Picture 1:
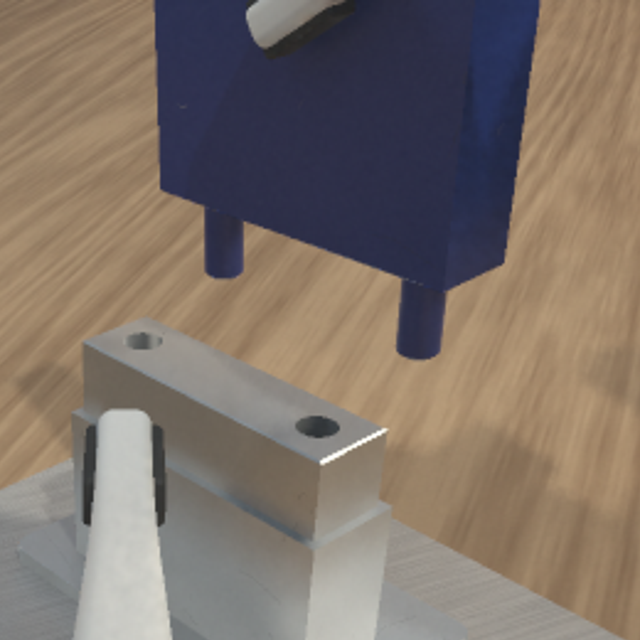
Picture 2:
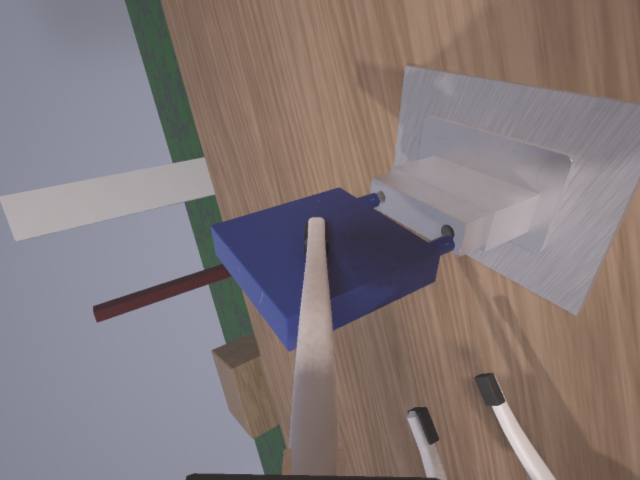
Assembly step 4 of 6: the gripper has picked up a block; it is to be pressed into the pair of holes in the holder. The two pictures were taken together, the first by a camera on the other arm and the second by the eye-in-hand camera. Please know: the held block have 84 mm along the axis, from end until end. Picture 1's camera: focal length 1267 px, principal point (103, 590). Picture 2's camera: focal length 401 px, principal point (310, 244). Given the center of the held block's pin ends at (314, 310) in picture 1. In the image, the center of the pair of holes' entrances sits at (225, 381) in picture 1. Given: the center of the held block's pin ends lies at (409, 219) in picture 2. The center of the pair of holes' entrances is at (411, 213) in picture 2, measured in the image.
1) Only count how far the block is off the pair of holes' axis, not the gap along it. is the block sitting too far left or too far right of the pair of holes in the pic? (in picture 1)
too far right
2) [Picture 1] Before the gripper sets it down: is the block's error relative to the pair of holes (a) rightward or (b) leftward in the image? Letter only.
a
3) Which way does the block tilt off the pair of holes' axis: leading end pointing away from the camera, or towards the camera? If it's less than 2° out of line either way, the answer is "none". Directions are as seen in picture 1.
none
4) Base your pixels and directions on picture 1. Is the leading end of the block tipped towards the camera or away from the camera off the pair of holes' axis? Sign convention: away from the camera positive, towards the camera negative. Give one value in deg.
0.7
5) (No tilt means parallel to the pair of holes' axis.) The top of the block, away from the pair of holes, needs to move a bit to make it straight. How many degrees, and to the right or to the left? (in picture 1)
2.2° to the right
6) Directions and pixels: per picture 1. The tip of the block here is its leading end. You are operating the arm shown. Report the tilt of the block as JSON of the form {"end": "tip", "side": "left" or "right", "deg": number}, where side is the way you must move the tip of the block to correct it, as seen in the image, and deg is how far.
{"end": "tip", "side": "left", "deg": 2.2}
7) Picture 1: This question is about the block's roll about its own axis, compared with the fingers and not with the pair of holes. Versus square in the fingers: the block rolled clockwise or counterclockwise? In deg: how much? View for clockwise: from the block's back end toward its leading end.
1.3° clockwise
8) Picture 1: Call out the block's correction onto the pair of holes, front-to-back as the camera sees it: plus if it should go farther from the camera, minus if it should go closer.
+4 mm
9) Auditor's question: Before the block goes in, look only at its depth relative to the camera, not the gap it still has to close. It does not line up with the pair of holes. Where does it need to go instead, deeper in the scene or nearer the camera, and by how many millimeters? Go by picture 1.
Deeper in the scene, 4 mm
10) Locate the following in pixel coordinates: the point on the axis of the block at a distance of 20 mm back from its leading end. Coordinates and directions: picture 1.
(319, 202)
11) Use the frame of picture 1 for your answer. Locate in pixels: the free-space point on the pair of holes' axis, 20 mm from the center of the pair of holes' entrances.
(229, 284)
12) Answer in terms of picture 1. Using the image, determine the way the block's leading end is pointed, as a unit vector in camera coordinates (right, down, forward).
[0.06, 0.79, 0.60]
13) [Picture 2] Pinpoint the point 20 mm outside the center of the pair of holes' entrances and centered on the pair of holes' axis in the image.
(382, 223)
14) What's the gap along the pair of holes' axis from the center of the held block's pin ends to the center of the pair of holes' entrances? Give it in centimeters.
1.7 cm
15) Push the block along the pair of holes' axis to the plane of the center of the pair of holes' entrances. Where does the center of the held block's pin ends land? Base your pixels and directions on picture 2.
(434, 210)
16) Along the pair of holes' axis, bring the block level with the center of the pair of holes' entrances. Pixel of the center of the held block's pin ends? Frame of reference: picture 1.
(307, 394)
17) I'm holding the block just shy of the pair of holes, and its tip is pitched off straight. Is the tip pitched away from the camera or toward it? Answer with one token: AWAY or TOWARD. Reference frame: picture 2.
TOWARD
